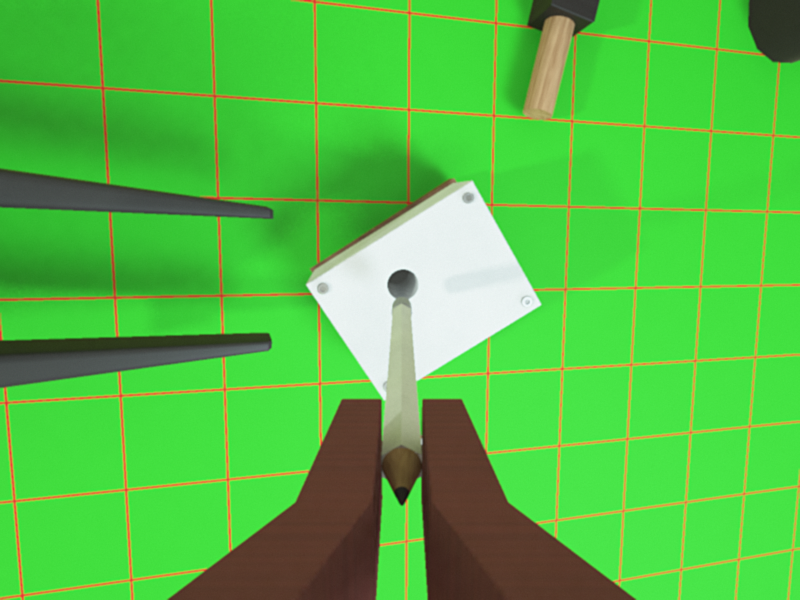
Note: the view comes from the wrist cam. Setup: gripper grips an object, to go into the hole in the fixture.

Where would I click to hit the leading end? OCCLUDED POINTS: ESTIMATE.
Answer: [401, 306]

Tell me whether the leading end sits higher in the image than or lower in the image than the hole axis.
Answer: lower

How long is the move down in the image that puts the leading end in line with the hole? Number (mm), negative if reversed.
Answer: -5.3

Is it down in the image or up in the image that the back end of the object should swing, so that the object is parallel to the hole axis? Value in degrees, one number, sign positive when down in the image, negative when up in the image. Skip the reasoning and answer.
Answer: -1

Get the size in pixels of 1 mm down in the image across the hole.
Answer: 2.2

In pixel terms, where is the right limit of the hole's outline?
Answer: [418, 284]

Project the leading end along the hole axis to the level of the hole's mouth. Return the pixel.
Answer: [397, 296]

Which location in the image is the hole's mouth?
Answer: [402, 284]

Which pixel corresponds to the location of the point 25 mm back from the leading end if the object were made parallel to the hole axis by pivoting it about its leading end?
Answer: [407, 320]

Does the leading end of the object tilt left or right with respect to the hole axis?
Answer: right

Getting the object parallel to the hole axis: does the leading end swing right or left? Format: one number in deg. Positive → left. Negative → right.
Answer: 5

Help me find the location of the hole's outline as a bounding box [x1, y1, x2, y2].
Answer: [387, 269, 418, 300]
